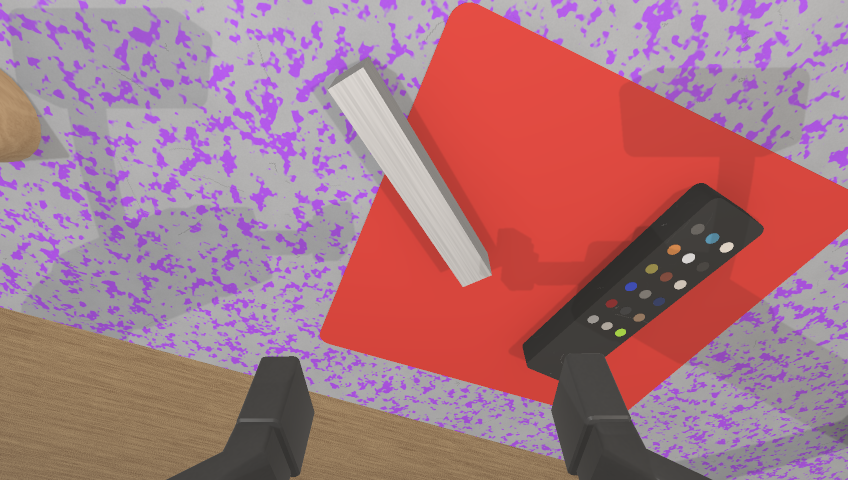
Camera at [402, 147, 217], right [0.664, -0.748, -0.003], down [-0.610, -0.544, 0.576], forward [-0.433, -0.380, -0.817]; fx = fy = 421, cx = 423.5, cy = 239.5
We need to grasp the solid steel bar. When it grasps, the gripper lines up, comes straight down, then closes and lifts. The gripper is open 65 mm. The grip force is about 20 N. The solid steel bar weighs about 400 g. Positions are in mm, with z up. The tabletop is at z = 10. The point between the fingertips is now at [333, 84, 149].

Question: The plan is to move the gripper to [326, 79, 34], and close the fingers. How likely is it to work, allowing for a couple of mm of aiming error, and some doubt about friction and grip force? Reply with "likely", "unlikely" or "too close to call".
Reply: unlikely

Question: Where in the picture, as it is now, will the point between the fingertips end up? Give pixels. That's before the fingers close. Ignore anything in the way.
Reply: [426, 196]

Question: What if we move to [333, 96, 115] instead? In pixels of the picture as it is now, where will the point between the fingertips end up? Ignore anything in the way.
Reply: [402, 276]

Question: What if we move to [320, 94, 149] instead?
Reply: [369, 390]

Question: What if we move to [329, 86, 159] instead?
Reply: [414, 422]

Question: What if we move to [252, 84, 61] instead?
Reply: [324, 308]

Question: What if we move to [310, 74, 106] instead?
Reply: [409, 324]
